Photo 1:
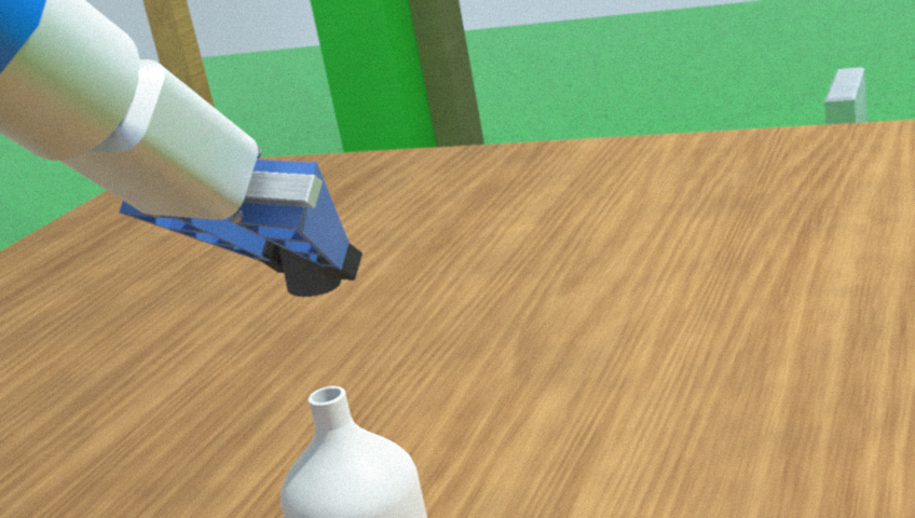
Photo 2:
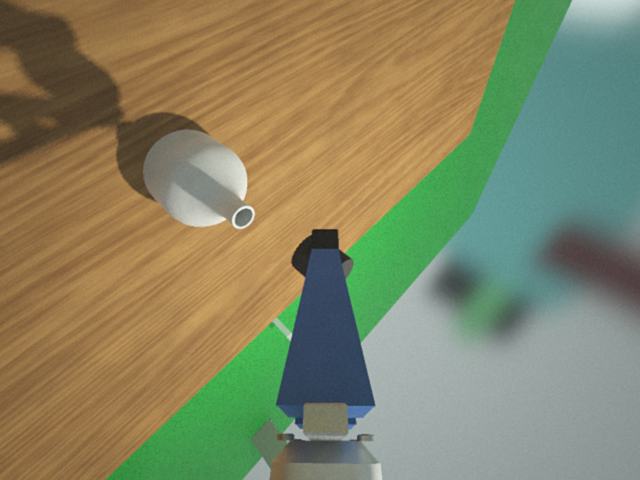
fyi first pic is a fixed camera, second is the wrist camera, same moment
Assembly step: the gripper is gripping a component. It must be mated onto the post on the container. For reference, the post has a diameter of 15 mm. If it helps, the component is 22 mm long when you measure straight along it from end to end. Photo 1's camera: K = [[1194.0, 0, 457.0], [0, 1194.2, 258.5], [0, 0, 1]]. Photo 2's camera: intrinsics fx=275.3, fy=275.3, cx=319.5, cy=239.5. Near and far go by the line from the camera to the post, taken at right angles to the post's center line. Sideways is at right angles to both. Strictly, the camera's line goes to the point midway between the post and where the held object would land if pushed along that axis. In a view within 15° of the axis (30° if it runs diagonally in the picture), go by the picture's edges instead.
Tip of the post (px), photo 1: [326, 395]
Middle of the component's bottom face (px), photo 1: [314, 285]
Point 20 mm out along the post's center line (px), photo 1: [315, 350]
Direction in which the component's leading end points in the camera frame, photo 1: [0.12, 0.92, 0.38]
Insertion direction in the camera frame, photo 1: [0.18, 0.92, 0.36]
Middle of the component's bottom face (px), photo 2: [306, 250]
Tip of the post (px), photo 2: [243, 217]
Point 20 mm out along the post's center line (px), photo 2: [264, 235]
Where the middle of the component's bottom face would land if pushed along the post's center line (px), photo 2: [255, 210]
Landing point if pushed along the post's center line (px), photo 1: [338, 385]
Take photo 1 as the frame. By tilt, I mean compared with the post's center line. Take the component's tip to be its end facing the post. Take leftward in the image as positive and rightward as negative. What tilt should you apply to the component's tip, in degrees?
-3°
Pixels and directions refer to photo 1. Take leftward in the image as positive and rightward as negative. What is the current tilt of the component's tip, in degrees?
3°
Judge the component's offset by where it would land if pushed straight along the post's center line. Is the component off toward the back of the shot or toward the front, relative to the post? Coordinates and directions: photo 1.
Toward the back
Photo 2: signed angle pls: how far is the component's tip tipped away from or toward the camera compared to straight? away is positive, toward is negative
-4°
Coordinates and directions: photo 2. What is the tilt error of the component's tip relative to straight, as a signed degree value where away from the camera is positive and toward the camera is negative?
-4°
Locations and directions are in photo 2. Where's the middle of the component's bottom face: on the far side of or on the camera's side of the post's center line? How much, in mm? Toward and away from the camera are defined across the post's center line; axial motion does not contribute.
Far side, 3.7 mm
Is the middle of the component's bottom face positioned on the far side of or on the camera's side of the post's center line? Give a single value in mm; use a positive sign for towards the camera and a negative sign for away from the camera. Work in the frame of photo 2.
-3.7
